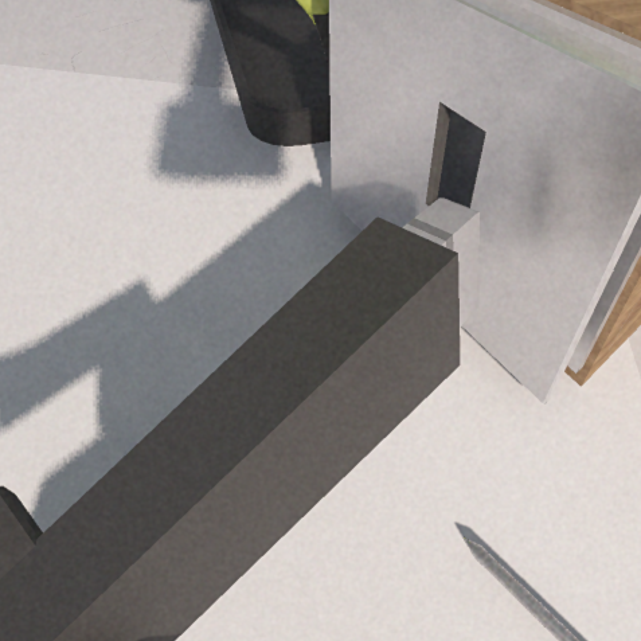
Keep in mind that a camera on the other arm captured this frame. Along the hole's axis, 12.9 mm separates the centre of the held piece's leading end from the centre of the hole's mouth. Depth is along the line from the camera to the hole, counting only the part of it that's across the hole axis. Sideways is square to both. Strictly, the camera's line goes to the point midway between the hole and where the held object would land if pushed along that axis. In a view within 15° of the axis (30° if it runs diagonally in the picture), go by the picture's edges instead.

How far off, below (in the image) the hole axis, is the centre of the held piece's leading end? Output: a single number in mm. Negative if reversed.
15.1

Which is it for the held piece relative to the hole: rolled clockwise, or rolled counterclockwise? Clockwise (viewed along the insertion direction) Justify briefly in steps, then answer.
Across its tip, its midline runs from (445, 245) to (479, 260)
Matched to the hole, that would run from (445, 242) to (478, 263)
So it's rolled about 11° counterclockwise
=> Counterclockwise

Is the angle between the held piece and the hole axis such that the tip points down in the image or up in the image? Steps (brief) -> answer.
Tip at (462, 252)
50 mm back along its center line: (236, 468)
If it were straight, that would be at (199, 418)
The difference has a component of 57.1 px down in the image
At about 7.87 px/mm, that's 57.1 / 7.87 = 7.3 mm
Its back end leans asin(7.3 / 50) = 8° that way, so its tip points up in the image
=> Up

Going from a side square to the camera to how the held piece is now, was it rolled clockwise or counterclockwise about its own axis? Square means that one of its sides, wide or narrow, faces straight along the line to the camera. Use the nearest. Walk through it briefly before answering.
Across its tip, its midline runs from (445, 245) to (479, 260)
Square to the camera, that would run from (448, 237) to (476, 267)
So it's rolled about 34° counterclockwise
=> Counterclockwise

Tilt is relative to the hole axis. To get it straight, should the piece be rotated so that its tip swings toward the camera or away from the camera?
Toward the camera

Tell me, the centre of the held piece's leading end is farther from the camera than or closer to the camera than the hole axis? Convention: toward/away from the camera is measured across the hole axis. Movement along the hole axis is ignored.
Closer

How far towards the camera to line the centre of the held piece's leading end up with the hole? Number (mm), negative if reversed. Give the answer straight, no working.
-7.1

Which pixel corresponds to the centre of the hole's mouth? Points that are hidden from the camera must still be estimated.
(452, 171)

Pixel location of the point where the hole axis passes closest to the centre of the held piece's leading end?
(407, 194)

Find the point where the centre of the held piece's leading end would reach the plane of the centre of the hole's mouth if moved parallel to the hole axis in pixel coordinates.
(506, 224)
